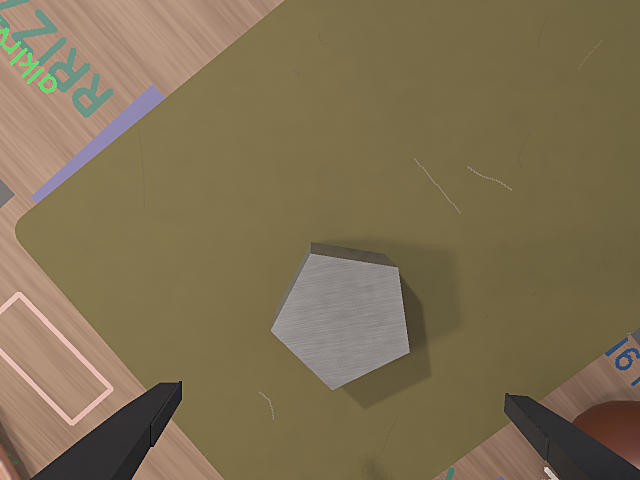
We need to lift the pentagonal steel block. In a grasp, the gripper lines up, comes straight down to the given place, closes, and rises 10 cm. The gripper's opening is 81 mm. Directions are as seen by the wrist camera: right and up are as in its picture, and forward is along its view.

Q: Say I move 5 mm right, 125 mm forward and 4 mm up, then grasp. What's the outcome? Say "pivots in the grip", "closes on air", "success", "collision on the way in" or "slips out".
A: success

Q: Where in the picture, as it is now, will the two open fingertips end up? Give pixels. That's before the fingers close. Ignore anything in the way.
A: (259, 309) and (424, 315)
